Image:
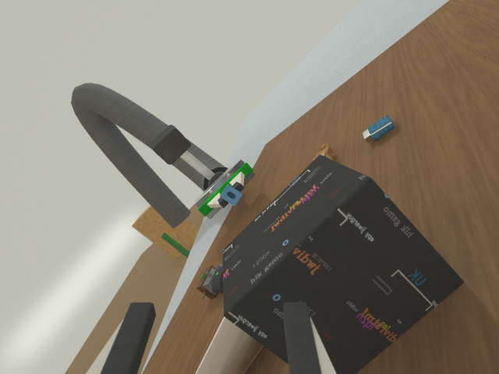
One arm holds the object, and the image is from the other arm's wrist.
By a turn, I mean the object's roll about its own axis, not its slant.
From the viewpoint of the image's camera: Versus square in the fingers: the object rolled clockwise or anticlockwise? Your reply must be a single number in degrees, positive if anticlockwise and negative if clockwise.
+12

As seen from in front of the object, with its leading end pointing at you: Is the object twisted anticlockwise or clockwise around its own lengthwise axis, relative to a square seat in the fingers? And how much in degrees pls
Anticlockwise, 12°

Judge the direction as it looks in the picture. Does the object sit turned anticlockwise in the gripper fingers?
Yes

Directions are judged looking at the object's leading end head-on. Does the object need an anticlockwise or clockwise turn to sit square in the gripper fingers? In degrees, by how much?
Clockwise, 12°
